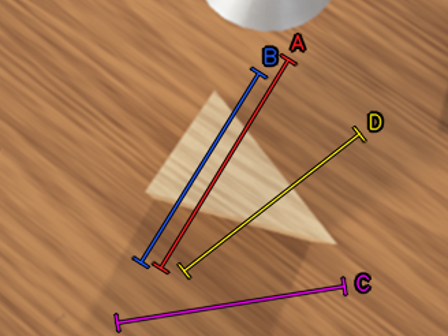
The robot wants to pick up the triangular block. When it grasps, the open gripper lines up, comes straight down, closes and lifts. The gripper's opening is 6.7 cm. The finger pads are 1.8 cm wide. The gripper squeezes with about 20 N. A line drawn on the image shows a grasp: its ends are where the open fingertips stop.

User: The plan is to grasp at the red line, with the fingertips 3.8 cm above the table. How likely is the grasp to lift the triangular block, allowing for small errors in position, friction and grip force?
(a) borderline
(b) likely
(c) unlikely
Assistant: c
